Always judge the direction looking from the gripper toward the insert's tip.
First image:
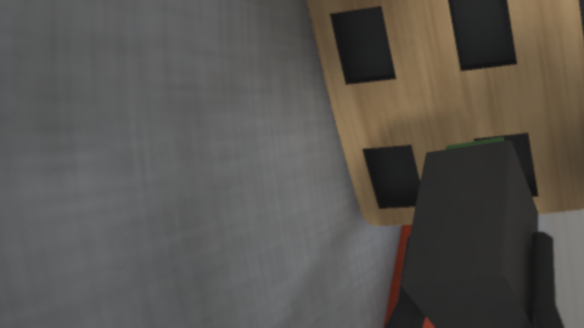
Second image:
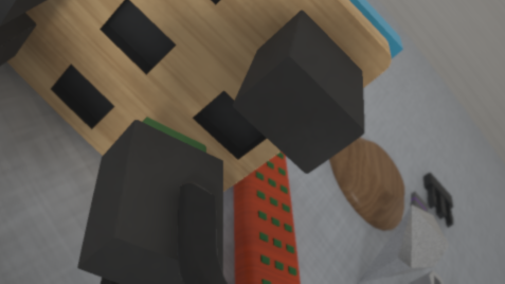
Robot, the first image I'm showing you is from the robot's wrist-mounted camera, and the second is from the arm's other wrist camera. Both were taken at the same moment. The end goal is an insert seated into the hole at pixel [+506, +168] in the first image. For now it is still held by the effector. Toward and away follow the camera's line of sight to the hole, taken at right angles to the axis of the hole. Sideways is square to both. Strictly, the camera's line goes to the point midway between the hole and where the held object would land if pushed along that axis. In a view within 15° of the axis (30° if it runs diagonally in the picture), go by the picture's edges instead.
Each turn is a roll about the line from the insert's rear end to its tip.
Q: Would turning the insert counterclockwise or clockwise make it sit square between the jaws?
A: clockwise
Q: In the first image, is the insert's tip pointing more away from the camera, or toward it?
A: away
